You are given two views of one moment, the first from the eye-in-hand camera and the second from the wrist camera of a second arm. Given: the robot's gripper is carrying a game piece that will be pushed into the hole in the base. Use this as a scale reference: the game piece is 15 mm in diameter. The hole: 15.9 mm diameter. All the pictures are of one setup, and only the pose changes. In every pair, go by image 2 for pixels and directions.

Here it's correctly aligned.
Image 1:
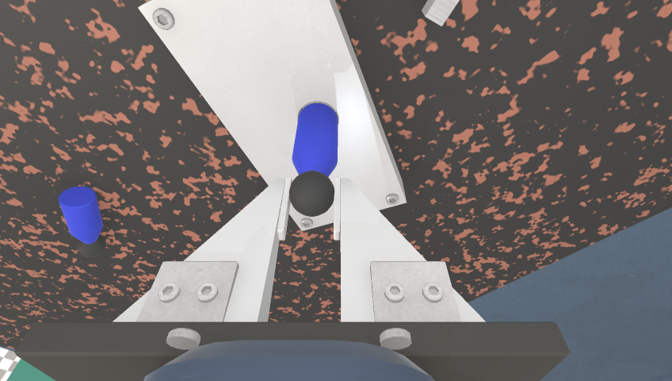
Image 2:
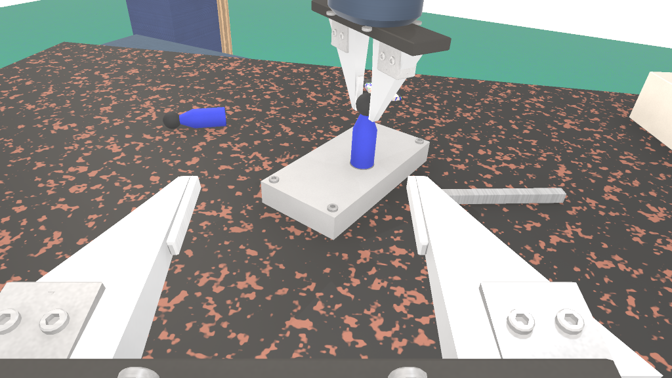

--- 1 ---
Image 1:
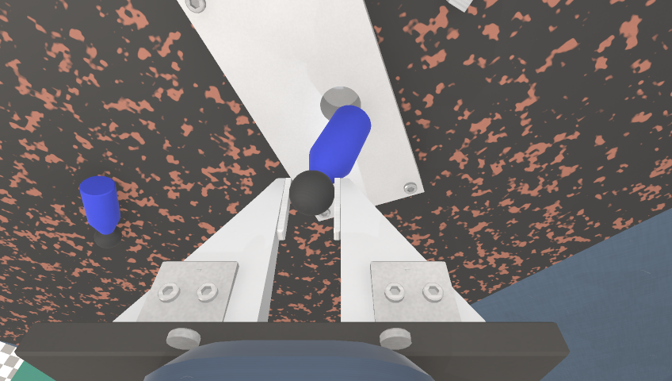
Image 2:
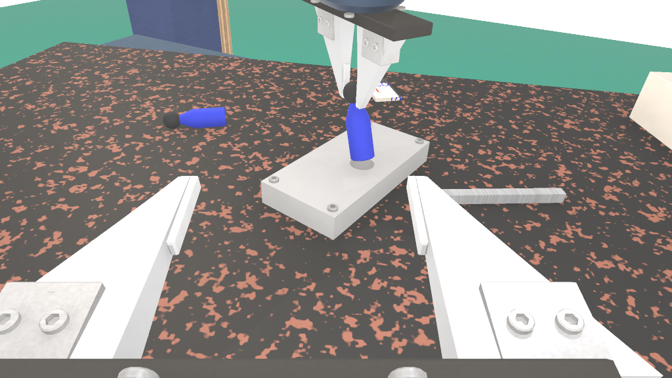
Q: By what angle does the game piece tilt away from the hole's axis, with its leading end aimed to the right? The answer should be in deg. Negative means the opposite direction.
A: 12
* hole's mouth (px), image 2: [362, 163]
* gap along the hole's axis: 7.4 mm

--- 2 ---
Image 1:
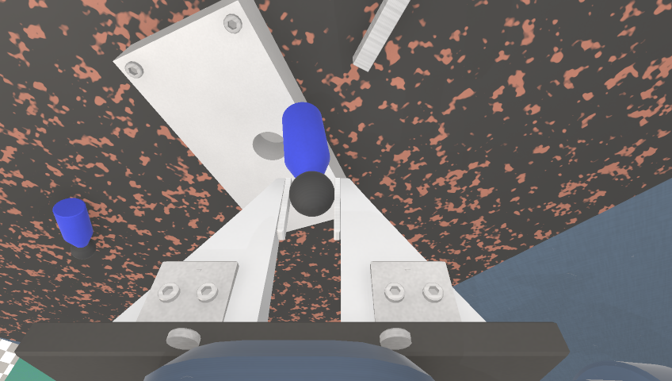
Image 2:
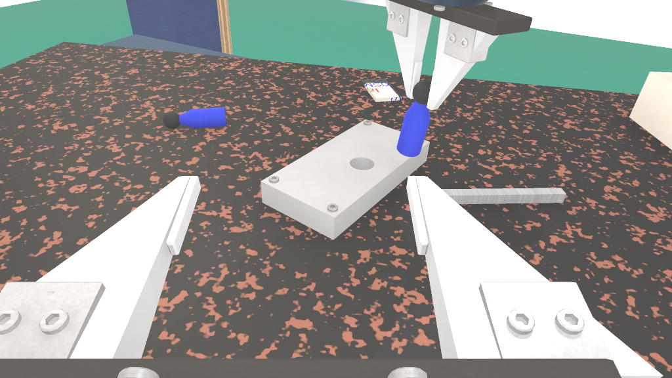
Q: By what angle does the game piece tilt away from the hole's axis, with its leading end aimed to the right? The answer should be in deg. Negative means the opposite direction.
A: -5
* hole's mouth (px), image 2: [362, 163]
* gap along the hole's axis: 12.8 mm

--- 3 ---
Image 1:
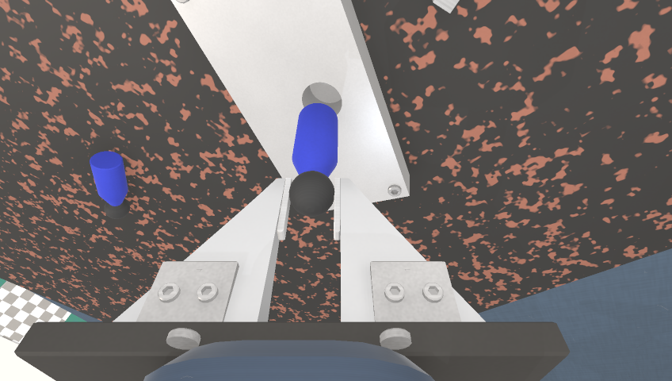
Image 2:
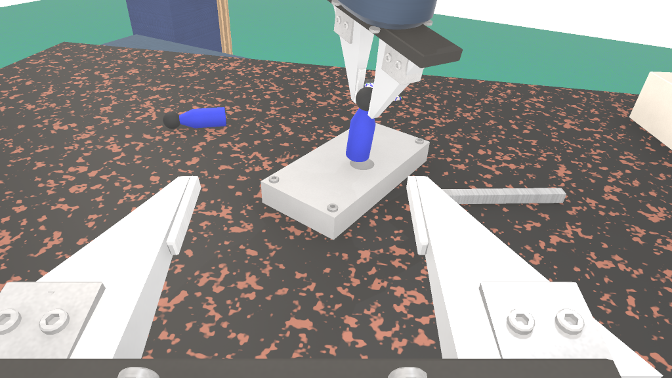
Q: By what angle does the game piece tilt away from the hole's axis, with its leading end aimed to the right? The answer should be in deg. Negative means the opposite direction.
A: -5
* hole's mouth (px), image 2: [362, 163]
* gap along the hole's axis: 7.1 mm

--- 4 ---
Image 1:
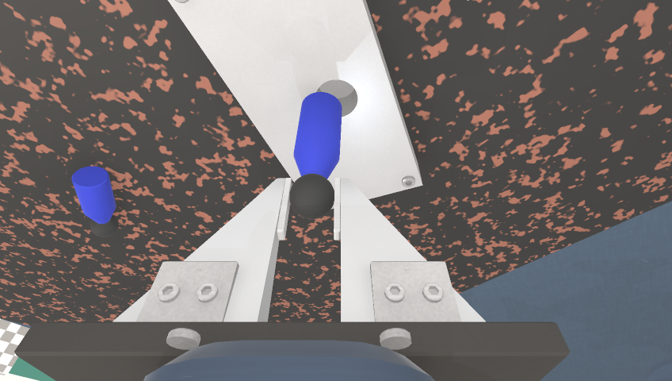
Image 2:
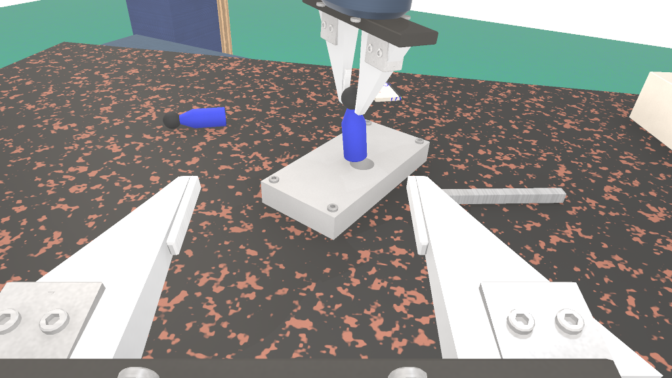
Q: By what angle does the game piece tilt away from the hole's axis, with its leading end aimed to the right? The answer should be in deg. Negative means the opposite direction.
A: 6
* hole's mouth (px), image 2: [362, 163]
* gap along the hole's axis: 3.2 mm

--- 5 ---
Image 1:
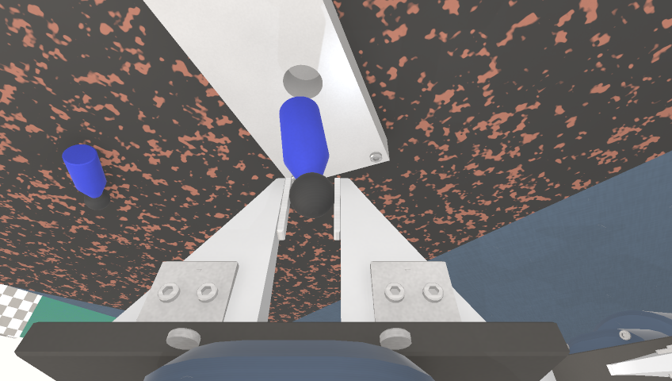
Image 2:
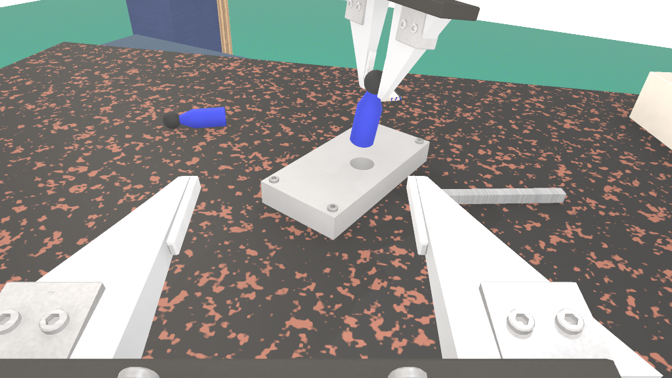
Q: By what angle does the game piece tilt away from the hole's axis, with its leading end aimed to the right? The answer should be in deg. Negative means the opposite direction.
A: -7
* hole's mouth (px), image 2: [362, 163]
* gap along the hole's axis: 16.8 mm
